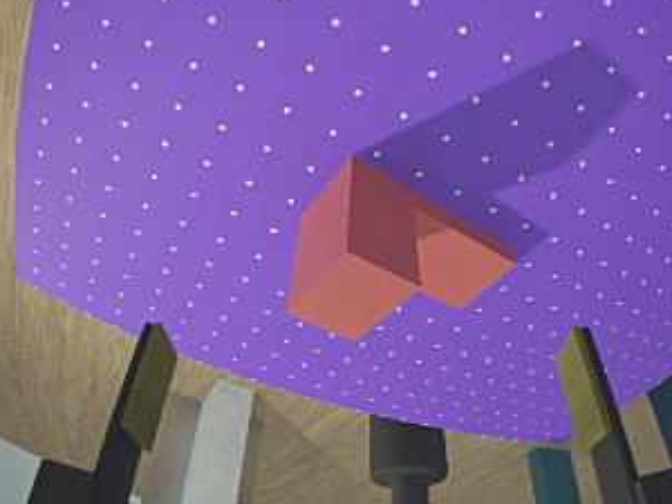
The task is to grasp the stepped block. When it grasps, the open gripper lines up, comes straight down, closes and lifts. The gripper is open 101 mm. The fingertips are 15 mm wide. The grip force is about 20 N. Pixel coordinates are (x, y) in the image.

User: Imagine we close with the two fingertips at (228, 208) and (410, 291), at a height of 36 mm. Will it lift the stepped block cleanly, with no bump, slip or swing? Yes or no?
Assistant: Yes
